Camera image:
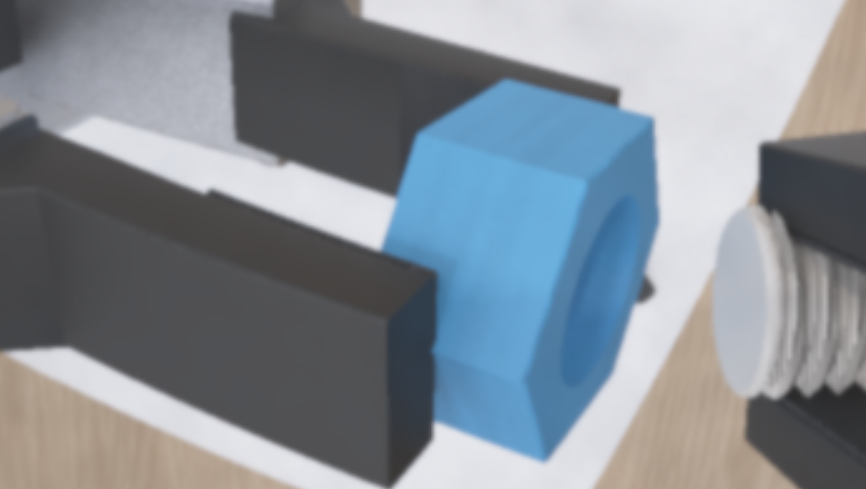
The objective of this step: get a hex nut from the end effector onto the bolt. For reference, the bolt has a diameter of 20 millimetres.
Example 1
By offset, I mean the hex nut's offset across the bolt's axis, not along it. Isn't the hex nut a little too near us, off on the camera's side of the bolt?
No
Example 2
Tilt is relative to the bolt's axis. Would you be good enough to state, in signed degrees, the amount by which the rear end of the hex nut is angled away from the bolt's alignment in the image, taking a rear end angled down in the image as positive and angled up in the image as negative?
-17°
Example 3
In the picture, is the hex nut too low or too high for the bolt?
It's too high in the picture.
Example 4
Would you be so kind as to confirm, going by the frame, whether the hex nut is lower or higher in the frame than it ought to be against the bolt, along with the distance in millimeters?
Higher, 1 mm
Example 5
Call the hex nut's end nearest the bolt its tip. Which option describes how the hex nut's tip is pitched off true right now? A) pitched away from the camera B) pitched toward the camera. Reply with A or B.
B
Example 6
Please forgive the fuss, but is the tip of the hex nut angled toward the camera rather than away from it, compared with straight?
Yes
